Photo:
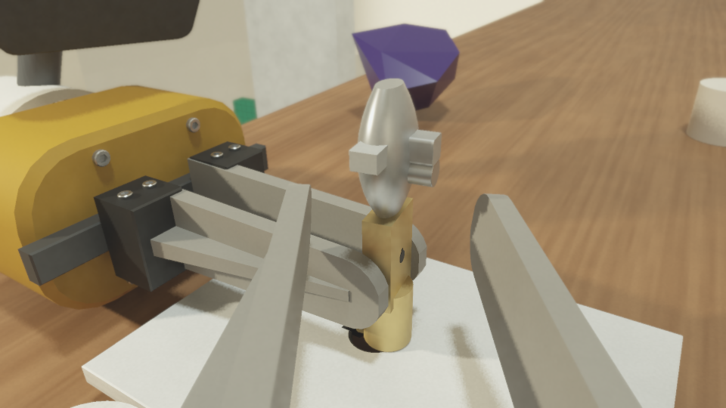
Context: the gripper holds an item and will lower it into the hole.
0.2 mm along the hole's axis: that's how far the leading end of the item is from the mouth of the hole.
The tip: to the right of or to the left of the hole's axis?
Right

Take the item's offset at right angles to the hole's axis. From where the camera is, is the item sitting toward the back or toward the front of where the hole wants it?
front

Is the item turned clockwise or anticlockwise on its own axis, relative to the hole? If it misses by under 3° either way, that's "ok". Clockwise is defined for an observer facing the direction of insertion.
Anticlockwise

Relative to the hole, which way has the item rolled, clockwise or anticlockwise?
Anticlockwise

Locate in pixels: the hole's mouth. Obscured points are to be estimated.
(375,333)

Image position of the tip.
(387,335)

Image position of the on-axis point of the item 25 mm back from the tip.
(388,258)

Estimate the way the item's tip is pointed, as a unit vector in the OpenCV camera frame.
[0.01, 0.89, 0.46]

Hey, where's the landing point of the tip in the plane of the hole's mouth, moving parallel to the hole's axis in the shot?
(387,336)
